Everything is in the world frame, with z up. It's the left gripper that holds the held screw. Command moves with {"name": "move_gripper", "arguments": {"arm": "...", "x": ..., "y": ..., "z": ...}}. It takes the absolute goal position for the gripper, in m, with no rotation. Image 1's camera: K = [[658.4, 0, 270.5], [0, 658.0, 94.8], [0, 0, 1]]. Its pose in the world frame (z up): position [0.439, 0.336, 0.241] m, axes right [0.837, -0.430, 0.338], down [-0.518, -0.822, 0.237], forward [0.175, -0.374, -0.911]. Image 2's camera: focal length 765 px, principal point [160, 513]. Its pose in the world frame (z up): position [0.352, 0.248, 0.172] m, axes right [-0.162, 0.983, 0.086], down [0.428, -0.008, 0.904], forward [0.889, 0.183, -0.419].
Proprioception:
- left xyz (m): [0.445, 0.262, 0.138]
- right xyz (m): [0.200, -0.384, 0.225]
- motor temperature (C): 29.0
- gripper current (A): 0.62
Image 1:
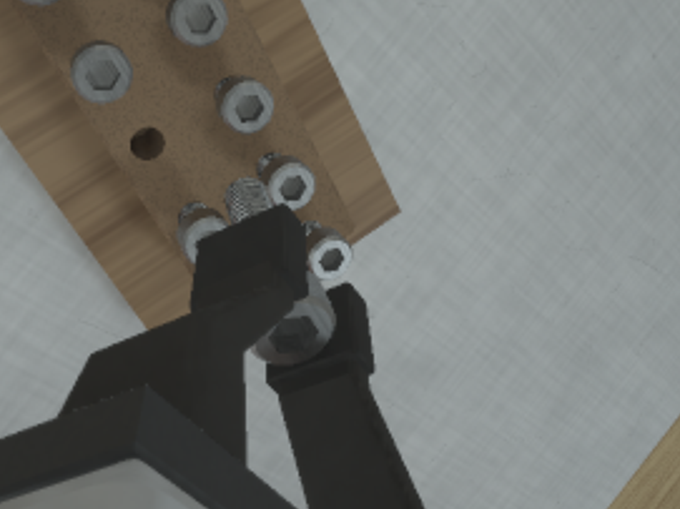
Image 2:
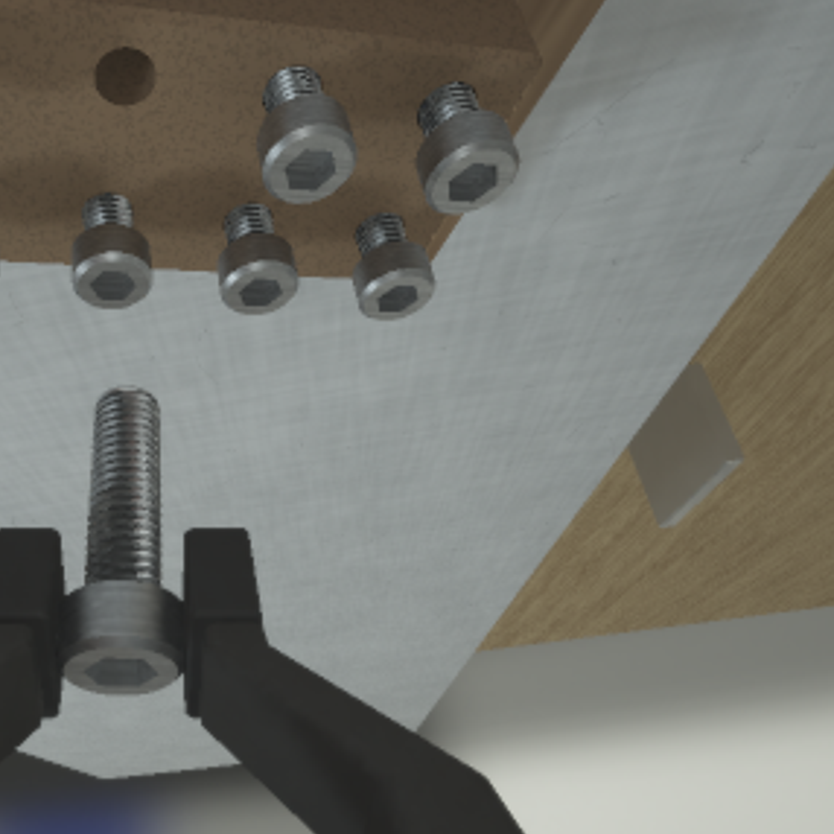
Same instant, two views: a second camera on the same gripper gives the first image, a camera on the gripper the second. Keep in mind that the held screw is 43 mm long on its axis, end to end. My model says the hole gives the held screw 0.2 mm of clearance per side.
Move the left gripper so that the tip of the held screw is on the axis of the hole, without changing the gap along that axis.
{"name": "move_gripper", "arguments": {"arm": "left", "x": 0.432, "y": 0.264, "z": 0.138}}
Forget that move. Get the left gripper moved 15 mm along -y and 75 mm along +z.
{"name": "move_gripper", "arguments": {"arm": "left", "x": 0.445, "y": 0.247, "z": 0.213}}
